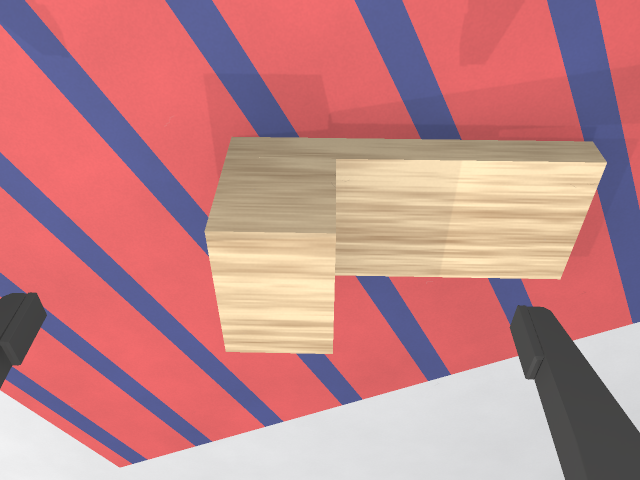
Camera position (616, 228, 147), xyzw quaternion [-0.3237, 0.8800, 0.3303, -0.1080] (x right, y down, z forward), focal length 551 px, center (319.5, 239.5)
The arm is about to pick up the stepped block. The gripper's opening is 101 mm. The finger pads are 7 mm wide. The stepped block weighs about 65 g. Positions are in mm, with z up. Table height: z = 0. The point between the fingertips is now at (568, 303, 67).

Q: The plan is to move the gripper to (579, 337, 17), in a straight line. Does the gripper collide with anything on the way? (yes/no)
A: no
